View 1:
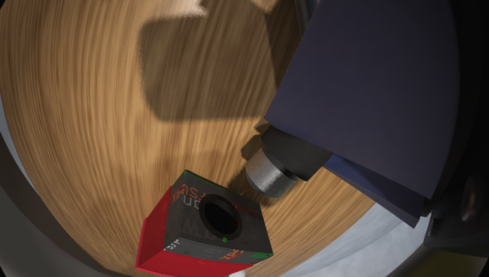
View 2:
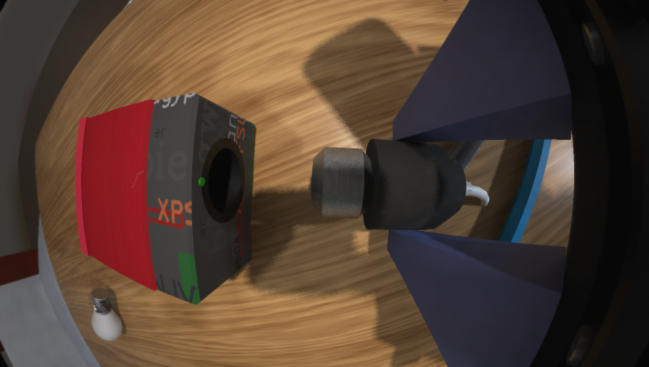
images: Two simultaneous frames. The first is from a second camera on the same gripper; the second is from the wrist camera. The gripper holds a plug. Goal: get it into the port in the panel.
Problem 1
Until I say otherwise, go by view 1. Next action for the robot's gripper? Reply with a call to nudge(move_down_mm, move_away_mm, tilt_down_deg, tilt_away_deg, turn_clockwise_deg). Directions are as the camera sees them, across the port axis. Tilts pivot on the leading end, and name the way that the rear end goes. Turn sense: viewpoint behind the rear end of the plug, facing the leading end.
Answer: nudge(0.7, 0.7, 4, -3, 0)
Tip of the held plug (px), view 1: (259, 184)
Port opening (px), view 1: (221, 216)
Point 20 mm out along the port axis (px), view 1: (252, 192)
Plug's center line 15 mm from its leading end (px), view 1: (287, 155)
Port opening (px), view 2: (226, 180)
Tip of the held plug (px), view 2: (313, 181)
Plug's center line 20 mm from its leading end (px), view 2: (391, 185)
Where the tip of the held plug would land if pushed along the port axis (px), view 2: (226, 177)
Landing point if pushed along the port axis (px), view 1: (220, 215)
